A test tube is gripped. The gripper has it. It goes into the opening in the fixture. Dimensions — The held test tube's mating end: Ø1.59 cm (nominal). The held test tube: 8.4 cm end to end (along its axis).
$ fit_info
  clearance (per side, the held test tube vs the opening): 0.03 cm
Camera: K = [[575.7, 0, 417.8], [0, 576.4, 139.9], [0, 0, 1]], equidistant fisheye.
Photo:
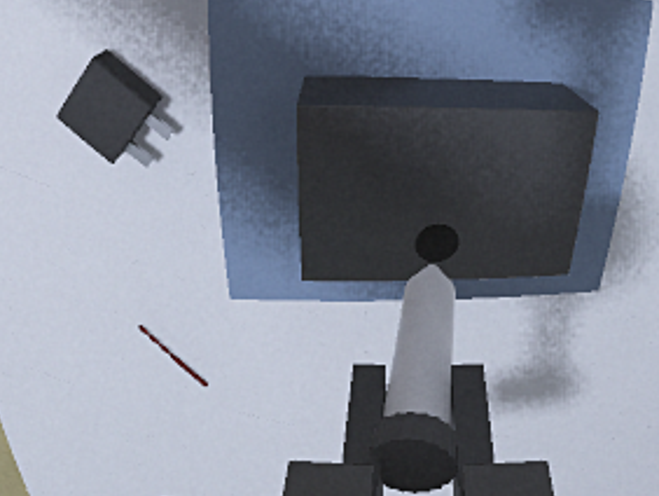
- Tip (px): x=432, y=269
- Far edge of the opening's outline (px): x=441, y=261
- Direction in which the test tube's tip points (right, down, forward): [0.07, -0.32, 0.94]
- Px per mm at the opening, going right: 2.7
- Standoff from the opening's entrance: 18.8 mm
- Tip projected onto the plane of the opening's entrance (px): x=425, y=241
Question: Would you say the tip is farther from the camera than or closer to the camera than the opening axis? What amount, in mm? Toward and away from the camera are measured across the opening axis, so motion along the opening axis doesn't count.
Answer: Closer, 2.3 mm
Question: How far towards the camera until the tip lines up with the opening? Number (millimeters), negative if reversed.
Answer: -2.3
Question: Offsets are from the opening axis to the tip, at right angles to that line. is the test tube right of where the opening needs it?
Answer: no
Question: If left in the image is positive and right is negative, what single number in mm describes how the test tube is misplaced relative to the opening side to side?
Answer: +3.9 mm
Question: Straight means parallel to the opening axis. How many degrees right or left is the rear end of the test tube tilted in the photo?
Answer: 10.1° left.
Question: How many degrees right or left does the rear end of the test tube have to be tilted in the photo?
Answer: 10.1° right.
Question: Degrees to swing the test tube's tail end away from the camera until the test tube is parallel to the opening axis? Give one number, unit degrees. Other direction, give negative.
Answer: +4.3
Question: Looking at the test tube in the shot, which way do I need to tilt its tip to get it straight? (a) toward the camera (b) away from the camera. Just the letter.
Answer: a
